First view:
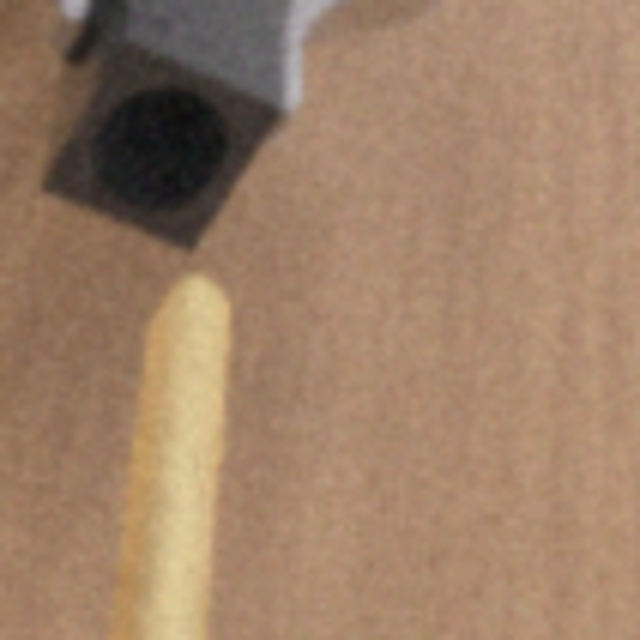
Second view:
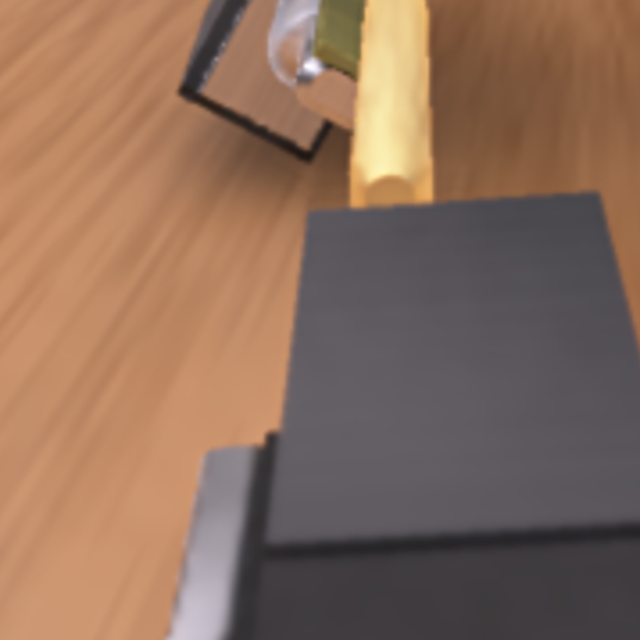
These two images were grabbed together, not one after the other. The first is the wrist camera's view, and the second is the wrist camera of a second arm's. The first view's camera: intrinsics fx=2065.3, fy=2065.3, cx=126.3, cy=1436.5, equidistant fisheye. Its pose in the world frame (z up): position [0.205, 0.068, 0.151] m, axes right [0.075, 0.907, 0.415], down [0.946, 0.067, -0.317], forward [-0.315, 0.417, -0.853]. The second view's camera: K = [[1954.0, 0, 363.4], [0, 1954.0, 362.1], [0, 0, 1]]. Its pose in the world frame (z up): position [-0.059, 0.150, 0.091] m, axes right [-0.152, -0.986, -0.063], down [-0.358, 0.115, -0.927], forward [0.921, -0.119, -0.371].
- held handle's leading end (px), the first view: (192, 297)
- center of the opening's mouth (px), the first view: (159, 149)
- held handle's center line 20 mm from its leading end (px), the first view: (177, 439)
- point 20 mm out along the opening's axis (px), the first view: (148, 256)
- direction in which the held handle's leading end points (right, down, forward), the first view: [0.08, -0.91, 0.40]
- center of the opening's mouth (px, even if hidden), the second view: (462, 353)
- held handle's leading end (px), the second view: (390, 209)
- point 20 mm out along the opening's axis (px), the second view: (454, 225)
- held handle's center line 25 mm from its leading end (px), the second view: (393, 110)
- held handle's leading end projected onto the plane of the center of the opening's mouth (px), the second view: (388, 356)
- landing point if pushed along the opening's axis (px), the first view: (201, 166)
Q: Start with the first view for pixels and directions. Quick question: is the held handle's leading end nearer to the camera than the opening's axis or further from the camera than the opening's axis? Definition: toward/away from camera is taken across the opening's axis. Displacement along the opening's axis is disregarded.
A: further
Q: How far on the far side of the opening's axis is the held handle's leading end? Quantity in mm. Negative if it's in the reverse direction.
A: 1.6
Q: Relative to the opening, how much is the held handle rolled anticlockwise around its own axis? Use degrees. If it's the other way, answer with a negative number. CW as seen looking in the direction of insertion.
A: 3
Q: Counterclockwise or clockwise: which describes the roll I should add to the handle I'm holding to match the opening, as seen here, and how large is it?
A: Clockwise, 3°.
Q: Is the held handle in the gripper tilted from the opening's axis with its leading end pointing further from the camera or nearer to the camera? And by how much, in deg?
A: nearer, 2°
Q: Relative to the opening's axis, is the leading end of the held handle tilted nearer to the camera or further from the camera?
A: nearer
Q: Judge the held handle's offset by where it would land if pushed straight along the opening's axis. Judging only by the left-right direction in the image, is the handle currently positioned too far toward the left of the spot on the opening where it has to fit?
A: No
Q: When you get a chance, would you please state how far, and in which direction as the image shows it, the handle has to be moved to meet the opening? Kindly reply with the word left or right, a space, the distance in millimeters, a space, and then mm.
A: left 4.0 mm
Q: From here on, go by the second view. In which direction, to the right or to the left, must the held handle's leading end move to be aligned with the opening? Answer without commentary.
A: right
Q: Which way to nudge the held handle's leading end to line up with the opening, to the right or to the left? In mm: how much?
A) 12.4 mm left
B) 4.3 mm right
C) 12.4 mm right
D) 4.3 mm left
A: B
